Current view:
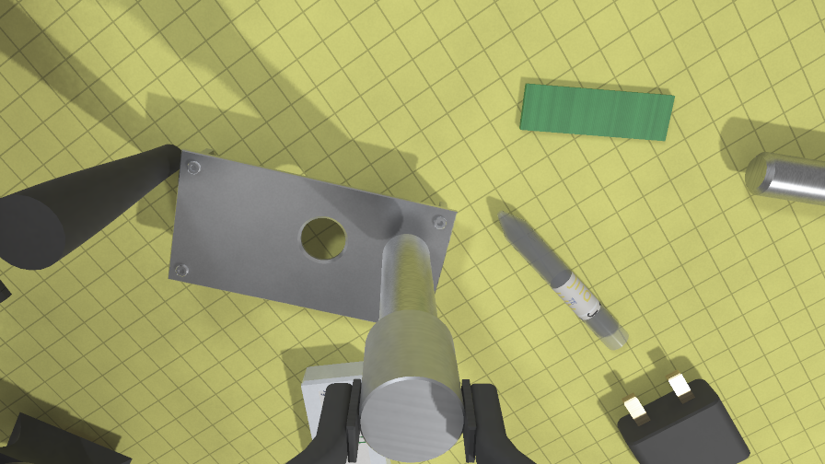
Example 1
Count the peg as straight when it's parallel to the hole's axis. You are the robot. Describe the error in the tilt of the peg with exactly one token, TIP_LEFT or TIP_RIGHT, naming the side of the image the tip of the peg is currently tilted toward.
TIP_LEFT

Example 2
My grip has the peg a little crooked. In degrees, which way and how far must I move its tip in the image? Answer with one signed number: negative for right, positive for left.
-2°

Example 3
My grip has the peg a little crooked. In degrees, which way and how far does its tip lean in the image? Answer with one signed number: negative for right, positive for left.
2°

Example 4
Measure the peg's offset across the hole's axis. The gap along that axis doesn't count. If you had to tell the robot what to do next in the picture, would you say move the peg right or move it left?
I'd say move it left.

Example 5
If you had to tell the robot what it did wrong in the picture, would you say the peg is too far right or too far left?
I'd say it's too far right.

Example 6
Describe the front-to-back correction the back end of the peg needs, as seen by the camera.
Leaning toward the camera

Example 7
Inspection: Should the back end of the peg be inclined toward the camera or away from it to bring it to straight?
The back end should be inclined 3° toward the camera.

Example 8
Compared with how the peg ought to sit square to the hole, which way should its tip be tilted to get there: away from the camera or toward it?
Away from the camera
